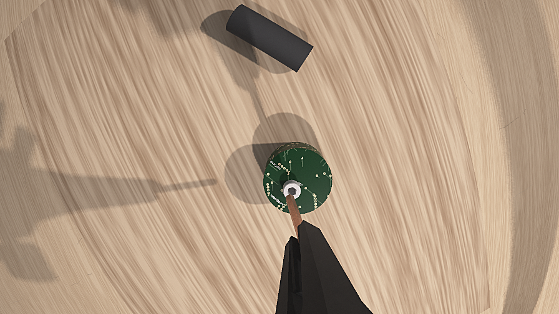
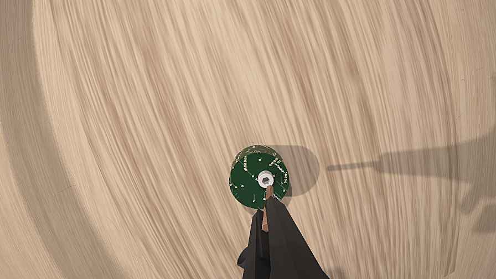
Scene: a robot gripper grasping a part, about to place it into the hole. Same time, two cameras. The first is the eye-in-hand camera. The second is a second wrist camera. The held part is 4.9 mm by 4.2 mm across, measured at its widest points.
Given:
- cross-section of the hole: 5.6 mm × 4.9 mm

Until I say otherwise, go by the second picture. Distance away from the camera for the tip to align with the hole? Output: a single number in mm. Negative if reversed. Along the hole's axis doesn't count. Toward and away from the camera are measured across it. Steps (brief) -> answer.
The second picture: tip at (269, 188), hole at (266, 181)
The first picture: tip at (289, 197), hole at (291, 191)
Let g be the gap along the axis, d the offset away from the second picture's camera, and s the offset to the right in the second picture
s ≈ 1.6 mm
In the second picture it looks 5.0 mm out along the axis: 0.36 g + 0.93 d - 0.01 s = 5.0
In the first picture it looks 3.3 mm out along the axis: 0.32 g - 0.94 d + 0.15 s = 3.3
Solving: g = 11.9 mm, d = 0.8 mm
Final answer: -0.8

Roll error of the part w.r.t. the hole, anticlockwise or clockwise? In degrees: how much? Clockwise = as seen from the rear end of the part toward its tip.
Hard to tell from this view: probably between 3 deg clockwise and 28 deg anticlockwise. I'd look again from closer, or from another side.

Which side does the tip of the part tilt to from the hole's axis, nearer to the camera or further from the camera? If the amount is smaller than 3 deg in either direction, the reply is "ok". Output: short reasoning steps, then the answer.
If it were straight, the part would be seen about 23° from end-on
It's seen about 16° from end-on
Its rear end leans 23 - 16 = 7° nearer to the camera, so its tip points further from the camera
Final answer: further

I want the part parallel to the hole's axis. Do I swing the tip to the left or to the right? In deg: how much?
left, 4 deg
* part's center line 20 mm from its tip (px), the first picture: (295, 214)
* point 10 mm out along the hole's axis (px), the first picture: (292, 197)
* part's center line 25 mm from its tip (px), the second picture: (269, 200)
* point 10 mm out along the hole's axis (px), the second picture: (267, 186)
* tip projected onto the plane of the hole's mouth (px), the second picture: (268, 181)
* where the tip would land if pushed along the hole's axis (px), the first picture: (288, 191)

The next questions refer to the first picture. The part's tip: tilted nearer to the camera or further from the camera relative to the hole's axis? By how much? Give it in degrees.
nearer, 6 deg

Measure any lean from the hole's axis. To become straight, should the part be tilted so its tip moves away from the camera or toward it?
It should be tilted so its tip moves away from the camera.
